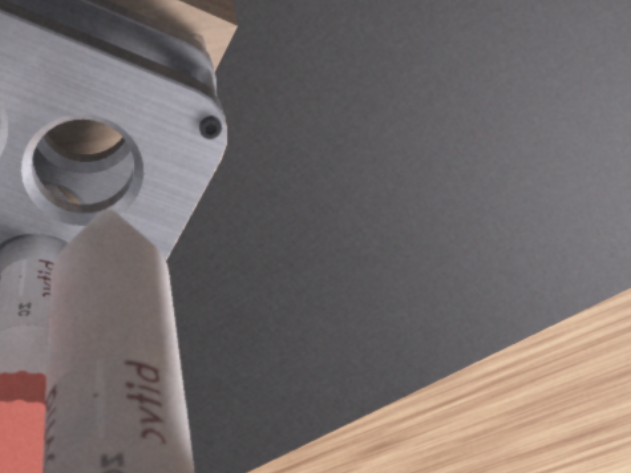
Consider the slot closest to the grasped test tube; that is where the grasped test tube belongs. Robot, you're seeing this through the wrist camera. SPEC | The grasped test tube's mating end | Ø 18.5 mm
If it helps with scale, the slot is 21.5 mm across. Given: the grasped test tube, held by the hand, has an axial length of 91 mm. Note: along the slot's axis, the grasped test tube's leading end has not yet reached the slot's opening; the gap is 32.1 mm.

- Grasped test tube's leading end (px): (107, 221)
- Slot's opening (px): (82, 173)
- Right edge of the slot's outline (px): (134, 174)
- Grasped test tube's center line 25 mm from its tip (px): (111, 313)
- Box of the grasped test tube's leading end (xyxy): [94, 209, 121, 232]
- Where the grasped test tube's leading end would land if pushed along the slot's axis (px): (107, 132)
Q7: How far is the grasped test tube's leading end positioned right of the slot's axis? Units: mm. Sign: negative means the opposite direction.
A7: 4.8
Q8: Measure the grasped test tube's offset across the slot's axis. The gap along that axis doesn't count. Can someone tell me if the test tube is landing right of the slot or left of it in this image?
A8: It's landing right of it.
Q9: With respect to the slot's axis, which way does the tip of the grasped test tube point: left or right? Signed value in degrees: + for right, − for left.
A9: -1
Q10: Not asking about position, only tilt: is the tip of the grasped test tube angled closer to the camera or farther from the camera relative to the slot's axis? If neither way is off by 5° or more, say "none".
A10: none
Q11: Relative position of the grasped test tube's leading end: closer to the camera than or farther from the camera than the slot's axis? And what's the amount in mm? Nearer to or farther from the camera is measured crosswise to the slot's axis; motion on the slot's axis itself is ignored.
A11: 9.1 mm closer
